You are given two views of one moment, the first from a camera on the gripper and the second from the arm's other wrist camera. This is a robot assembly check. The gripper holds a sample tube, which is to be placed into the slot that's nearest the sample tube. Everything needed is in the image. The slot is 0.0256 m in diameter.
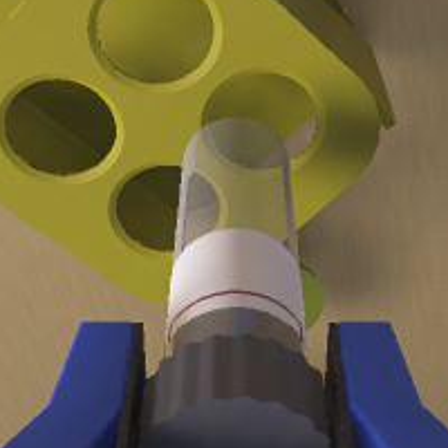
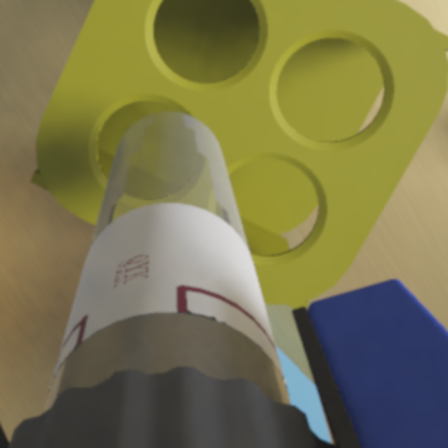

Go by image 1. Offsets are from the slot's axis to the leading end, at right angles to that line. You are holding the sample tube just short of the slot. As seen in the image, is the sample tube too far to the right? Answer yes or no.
No
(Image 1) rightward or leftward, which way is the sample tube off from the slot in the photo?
leftward
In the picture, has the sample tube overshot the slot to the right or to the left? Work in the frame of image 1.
It has overshot to the left.
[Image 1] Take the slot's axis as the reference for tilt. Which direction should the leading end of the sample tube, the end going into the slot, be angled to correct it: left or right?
left
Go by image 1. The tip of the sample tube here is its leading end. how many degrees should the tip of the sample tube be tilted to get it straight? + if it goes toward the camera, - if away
+5°
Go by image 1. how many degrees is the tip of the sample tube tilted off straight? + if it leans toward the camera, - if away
-5°
